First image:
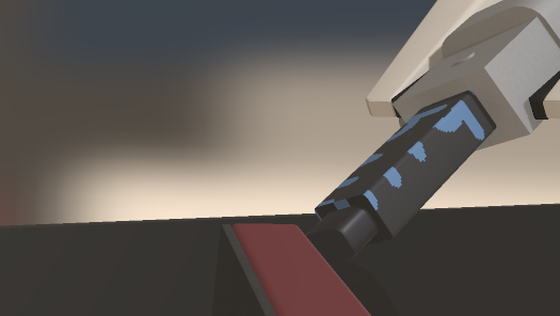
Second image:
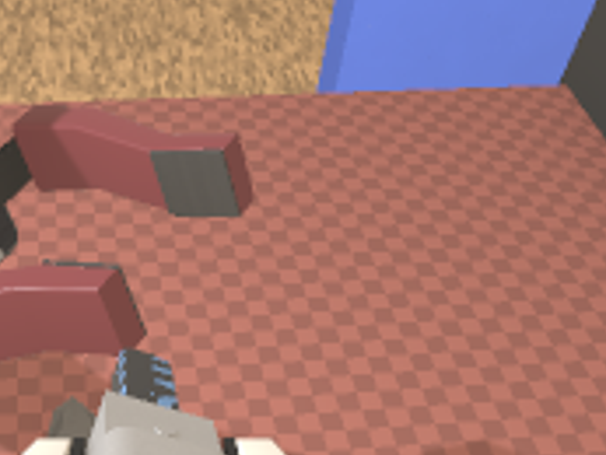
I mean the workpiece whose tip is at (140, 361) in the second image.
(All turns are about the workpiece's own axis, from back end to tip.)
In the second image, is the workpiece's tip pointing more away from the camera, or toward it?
Away

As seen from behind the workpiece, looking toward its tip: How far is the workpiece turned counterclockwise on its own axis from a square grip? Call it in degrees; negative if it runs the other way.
-18

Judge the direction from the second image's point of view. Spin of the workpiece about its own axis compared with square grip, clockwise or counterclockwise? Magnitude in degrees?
Clockwise, 18 deg

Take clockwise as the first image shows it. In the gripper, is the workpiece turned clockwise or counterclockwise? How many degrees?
Counterclockwise, 18 deg

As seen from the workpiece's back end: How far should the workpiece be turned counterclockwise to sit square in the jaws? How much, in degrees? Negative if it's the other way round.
18

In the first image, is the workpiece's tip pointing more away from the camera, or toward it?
Toward
